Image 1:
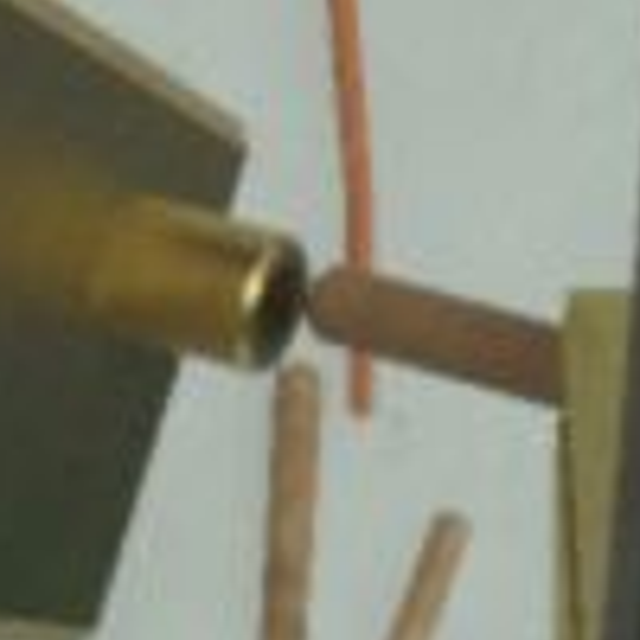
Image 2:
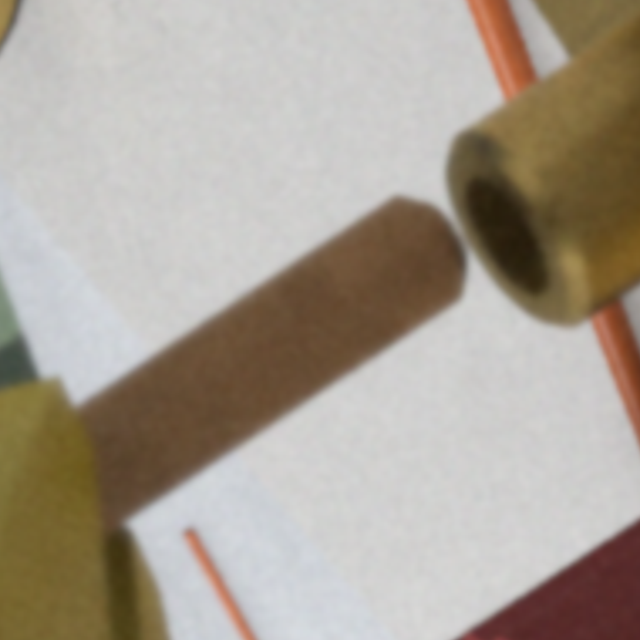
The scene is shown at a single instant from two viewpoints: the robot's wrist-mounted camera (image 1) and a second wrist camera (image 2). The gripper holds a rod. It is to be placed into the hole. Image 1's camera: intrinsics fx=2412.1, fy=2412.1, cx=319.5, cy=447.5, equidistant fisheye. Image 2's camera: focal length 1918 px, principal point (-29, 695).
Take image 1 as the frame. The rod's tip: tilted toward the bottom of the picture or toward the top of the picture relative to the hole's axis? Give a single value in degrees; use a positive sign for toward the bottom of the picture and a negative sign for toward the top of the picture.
0
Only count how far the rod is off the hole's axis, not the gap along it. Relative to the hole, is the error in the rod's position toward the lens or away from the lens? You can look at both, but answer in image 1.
Away from the lens
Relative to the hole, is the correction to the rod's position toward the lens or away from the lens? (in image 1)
Toward the lens
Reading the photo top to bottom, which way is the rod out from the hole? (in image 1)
Toward the top
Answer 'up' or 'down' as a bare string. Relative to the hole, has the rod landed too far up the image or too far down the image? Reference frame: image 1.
up
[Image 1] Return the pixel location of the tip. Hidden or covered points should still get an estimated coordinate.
(316, 298)
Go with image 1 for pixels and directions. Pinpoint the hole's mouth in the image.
(279, 307)
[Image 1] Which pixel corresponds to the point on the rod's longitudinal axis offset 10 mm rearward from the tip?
(498, 350)
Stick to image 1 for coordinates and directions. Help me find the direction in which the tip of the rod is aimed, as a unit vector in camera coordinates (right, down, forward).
[-0.89, -0.28, 0.37]
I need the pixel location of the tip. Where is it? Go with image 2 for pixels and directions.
(444, 236)
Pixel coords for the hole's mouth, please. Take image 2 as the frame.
(506, 237)
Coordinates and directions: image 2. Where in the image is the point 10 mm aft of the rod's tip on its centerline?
(191, 404)
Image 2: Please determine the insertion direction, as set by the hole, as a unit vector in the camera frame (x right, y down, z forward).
[0.84, -0.55, 0.01]
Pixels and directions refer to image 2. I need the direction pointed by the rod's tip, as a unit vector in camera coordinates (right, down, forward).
[0.83, -0.55, 0.01]
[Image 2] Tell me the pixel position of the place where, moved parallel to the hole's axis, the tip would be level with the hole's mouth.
(477, 215)
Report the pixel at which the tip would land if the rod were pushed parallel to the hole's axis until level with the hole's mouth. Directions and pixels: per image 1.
(293, 292)
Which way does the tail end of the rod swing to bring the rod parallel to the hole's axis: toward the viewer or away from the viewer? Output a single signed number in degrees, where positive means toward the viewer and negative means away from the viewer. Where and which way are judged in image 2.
0
